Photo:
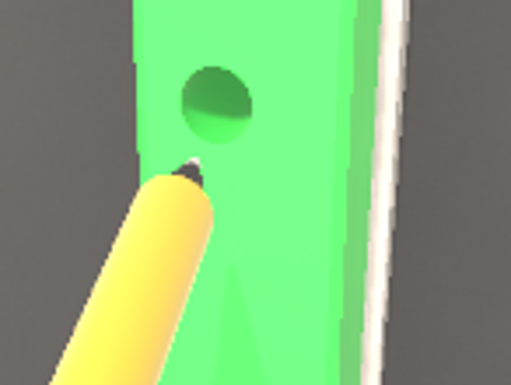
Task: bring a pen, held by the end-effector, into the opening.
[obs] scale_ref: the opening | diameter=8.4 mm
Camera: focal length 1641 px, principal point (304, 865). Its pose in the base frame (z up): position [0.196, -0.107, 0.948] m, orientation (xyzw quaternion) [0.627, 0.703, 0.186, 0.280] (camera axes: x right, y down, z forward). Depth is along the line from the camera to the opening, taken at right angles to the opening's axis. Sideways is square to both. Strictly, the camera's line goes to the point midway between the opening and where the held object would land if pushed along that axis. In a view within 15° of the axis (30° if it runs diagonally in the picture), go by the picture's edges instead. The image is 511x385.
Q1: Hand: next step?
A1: Swing the pen's tail end 3° to the left and 2° away from the viewer, pivoting on its leading end. Shift the pen 1.0 mm to the left and 1.2 mm away from the viewer. Then push it straight in.
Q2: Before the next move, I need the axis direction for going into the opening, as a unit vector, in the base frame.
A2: [-0.09, 0.00, -1.00]
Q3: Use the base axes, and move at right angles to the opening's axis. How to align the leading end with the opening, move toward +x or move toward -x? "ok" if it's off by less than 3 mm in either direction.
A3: ok
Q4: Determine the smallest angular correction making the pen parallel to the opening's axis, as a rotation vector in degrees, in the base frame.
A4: [4, 1, 0]
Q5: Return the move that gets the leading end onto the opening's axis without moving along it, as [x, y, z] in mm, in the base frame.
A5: [0.5, -1.5, 0.0]
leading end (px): (195, 160)
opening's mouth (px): (216, 105)
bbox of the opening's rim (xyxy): [180, 66, 252, 143]
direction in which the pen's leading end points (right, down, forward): [0.10, -0.68, 0.73]
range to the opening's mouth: 20.4 cm
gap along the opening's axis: 17.8 mm
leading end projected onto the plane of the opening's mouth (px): (229, 102)
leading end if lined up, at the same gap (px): (181, 164)
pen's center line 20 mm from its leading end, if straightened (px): (151, 237)
